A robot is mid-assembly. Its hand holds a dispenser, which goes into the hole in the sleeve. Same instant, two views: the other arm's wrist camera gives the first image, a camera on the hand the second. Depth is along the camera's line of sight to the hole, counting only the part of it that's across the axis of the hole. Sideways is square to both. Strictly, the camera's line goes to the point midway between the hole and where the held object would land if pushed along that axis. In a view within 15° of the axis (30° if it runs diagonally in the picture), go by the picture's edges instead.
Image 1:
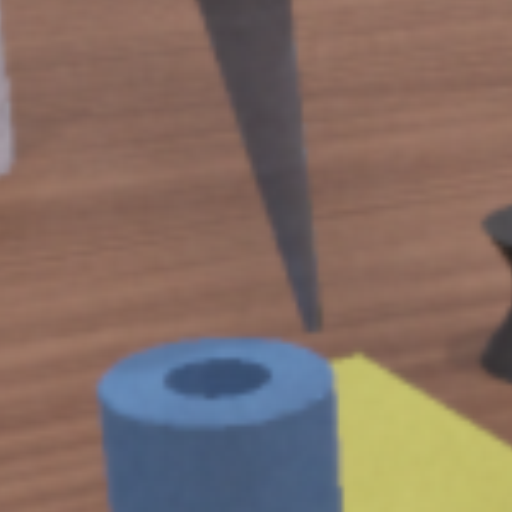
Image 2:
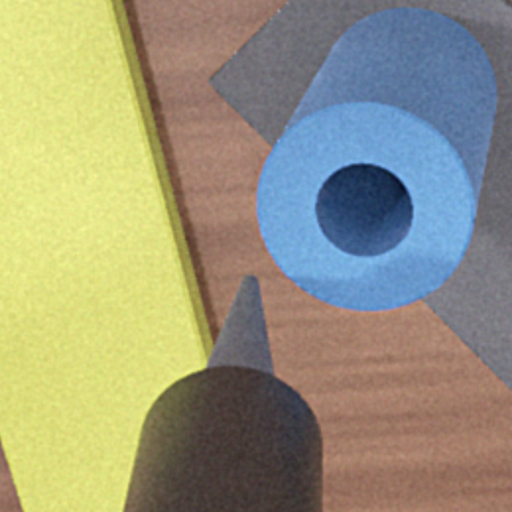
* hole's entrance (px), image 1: [217, 378]
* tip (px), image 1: [314, 330]
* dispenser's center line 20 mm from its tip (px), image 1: [279, 164]
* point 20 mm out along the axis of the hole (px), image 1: [203, 201]
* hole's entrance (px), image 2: [364, 210]
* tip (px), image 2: [250, 282]
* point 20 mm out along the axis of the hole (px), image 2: [341, 271]
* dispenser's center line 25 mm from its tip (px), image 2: [240, 371]
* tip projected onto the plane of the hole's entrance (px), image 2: [250, 281]
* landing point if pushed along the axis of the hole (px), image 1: [314, 332]
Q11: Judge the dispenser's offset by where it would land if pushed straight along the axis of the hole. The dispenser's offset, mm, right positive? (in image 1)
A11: 10.9 mm
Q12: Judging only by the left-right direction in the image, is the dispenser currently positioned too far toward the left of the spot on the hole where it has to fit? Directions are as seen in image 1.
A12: No
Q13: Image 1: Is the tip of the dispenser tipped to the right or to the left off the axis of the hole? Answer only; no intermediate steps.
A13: right
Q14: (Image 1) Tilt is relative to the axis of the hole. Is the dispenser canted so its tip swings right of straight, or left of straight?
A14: Right
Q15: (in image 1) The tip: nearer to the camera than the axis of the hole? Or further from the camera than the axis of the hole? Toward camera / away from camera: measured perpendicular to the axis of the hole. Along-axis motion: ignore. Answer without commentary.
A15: further
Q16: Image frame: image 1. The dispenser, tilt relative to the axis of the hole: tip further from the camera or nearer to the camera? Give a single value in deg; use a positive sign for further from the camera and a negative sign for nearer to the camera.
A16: 1.2
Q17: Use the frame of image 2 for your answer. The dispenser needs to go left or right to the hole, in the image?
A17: Right
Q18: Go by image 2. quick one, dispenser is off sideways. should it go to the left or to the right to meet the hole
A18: to the right
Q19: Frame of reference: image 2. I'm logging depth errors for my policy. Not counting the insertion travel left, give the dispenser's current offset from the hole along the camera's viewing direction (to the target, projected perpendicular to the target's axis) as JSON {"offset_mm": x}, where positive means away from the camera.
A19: {"offset_mm": 14.0}
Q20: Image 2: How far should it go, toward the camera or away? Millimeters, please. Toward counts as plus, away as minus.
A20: +14.0 mm
